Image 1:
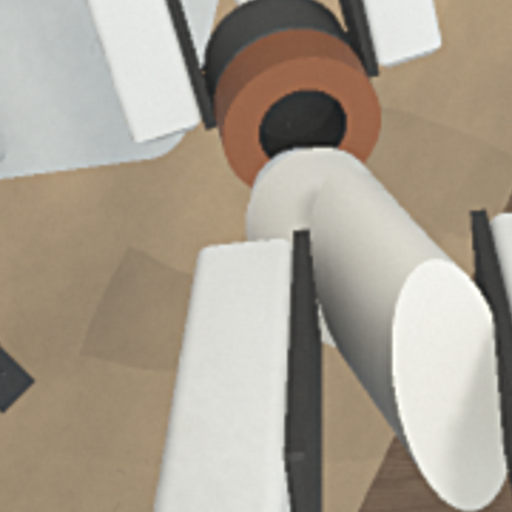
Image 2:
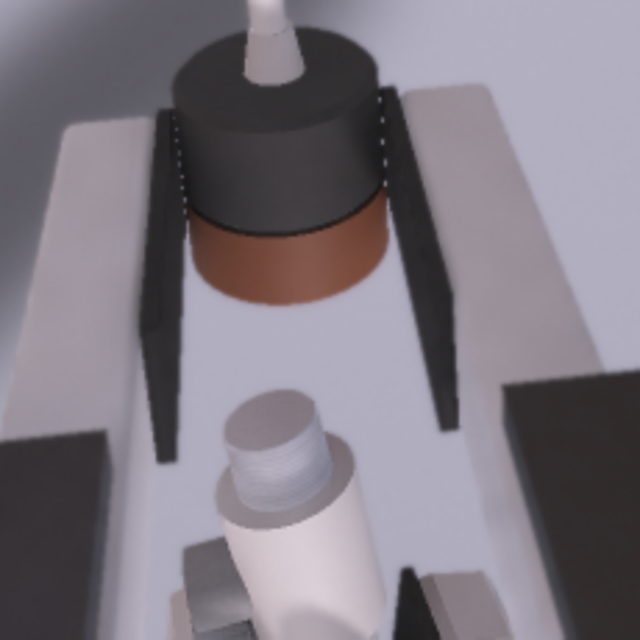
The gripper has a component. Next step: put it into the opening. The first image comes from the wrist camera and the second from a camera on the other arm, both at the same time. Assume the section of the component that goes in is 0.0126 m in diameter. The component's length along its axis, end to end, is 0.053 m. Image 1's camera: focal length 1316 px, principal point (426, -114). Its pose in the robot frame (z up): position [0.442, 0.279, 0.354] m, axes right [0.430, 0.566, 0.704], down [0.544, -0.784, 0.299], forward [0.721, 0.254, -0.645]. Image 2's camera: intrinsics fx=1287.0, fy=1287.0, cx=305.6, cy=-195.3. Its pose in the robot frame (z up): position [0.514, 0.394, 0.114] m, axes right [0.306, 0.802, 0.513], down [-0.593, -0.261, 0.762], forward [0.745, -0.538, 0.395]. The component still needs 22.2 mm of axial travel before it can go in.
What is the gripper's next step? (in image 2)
Tilt the component's back end 8.8 degrees to the left and 9.3 degrees away from the viewer, pivoting on its leading end. Move the component 5 mm to the right and 5 mm away from the viewer. Then push it straight in.
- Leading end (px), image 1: (294, 191)
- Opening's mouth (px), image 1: (303, 129)
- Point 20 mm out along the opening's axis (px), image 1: (331, 202)
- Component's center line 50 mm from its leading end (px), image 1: (440, 371)
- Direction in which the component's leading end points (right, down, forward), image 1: [-0.40, -0.17, 0.90]
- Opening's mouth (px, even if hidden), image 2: (290, 239)
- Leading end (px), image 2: (269, 418)
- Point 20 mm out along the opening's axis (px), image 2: (302, 370)
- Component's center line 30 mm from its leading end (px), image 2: (324, 624)
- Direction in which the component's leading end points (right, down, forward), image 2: [-0.24, -0.96, -0.14]
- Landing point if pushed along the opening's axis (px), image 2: (253, 271)
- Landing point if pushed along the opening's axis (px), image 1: (265, 109)

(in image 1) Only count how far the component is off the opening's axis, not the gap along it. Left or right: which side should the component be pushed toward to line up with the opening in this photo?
right

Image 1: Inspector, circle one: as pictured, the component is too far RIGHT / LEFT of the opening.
Left

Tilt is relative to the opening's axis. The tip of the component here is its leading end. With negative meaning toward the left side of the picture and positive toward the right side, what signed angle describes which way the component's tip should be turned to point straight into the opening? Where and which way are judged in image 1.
+9.6°

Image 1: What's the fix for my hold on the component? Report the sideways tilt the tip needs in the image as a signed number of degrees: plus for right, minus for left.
9.6°
